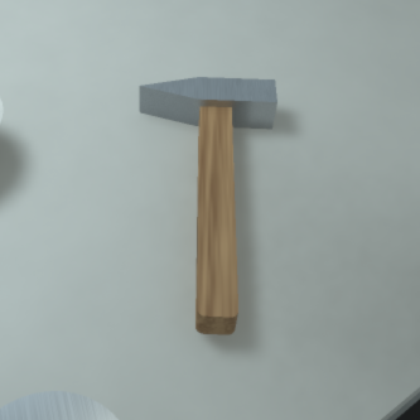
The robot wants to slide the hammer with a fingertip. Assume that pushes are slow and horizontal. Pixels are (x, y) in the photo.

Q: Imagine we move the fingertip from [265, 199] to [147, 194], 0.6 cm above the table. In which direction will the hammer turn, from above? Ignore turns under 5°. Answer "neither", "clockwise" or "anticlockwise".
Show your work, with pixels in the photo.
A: In the photo, it goes mostly left.
The center of mass is at [219, 112]. Projected to the push's height, it's at [218, 119].
The push's line passes below the center of mass.
Pushing left, below the center of mass, turns it clockwise.
Answer: clockwise
